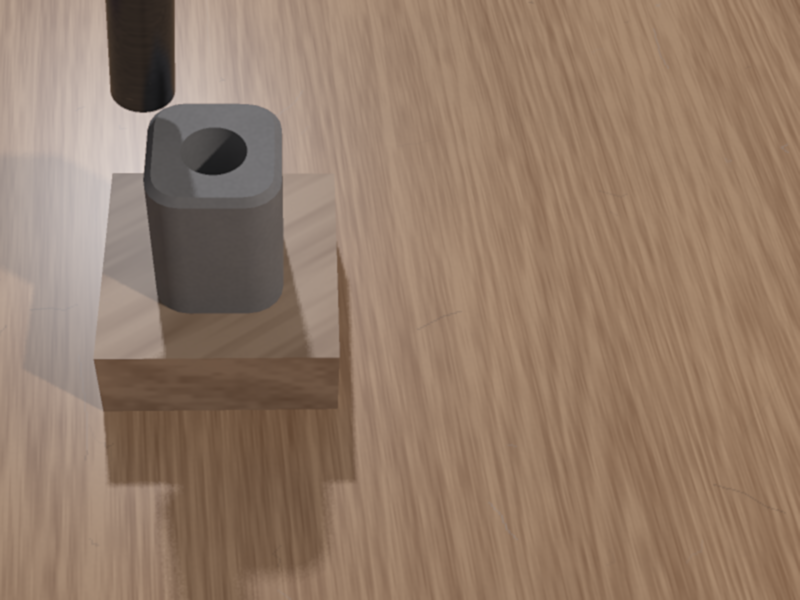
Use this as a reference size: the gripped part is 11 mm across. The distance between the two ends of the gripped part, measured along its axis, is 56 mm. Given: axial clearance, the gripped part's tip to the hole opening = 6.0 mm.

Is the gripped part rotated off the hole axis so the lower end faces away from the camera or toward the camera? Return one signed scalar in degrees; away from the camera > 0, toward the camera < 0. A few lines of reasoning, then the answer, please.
If it were straight, the gripped part would be seen about 47° from end-on
It's seen about 46° from end-on
Its top leans 47 - 46 = 1° toward the camera, so its lower end points away from the camera
Answer: 1

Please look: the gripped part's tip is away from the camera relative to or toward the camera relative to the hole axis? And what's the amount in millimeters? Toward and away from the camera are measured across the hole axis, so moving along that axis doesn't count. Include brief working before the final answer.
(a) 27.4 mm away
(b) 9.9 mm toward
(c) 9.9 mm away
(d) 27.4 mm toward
Lower end at (142, 89), hole at (213, 151)
Gap along the axis ≈ 6.0 mm
Pushed straight in, it lands at (145, 115)
Its miss has a component of 40.5 px away from the camera
Scale that way ≈ 4.11 px/mm
Offset = 40.5 / 4.11 = 9.9 mm
Answer: c

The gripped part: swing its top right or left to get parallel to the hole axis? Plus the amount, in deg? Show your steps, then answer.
Lower end at (142, 89)
10 mm back along its center line: (141, 46)
If it were straight, that would be at (137, 45)
The difference has a component of 3.7 px right
At about 6.11 px/mm, that's 3.7 / 6.11 = 0.6 mm
Its top leans asin(0.6 / 10) = 3° that way, so its lower end points left
Answer: left, 3°
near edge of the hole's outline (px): (216, 175)
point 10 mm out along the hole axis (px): (211, 108)
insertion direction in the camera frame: [-0.06, 0.62, 0.78]
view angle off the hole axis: 44°
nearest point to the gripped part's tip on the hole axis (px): (212, 125)
